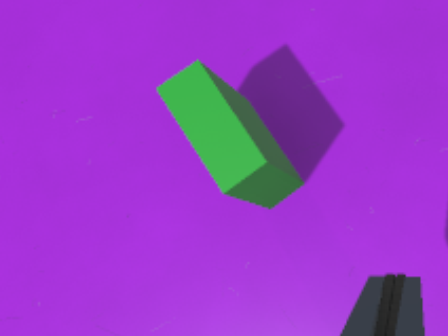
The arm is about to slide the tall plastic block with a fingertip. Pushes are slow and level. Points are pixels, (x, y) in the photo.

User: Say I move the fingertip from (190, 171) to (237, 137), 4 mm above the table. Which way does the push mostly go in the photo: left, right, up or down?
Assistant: right

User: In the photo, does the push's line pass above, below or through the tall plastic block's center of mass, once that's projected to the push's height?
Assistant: Above it

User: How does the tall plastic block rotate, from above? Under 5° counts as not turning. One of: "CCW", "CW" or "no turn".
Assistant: CW
